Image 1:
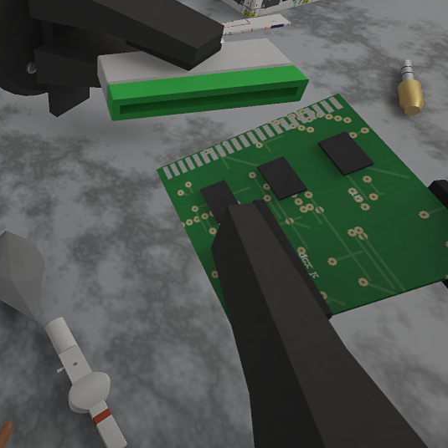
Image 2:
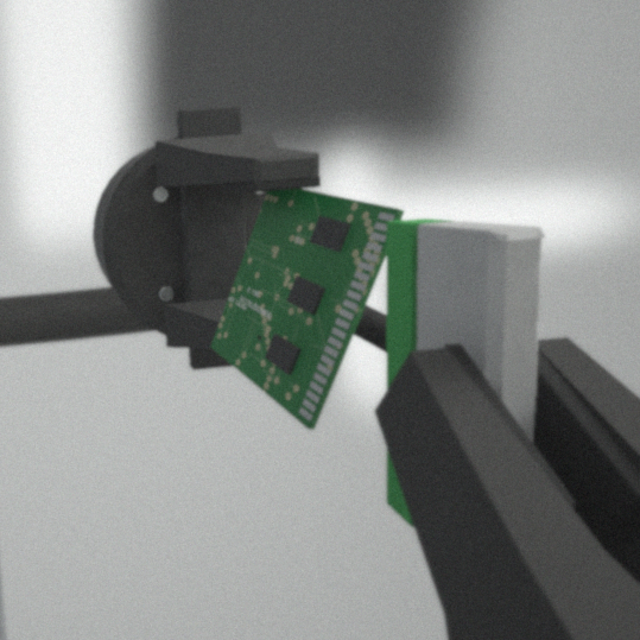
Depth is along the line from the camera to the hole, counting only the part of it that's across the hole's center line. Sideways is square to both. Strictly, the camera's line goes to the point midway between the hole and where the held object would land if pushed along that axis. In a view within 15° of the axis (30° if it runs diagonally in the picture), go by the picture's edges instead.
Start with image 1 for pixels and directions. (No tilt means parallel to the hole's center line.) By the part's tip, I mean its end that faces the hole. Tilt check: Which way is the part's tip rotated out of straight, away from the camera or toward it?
The tip is rotated 14° toward the camera.

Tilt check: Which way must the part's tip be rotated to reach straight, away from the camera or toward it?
The tip must be rotated 14° away from the camera.

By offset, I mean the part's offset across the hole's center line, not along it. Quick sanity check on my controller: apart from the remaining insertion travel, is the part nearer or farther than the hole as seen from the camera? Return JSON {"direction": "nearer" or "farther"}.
{"direction": "farther"}

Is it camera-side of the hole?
No.

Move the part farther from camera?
No

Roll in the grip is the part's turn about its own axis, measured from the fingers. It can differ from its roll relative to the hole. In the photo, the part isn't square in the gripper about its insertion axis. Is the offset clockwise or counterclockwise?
Counterclockwise

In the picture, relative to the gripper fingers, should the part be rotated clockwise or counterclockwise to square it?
It should be rotated clockwise.

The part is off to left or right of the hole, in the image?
Right

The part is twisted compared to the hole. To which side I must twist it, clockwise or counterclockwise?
Clockwise
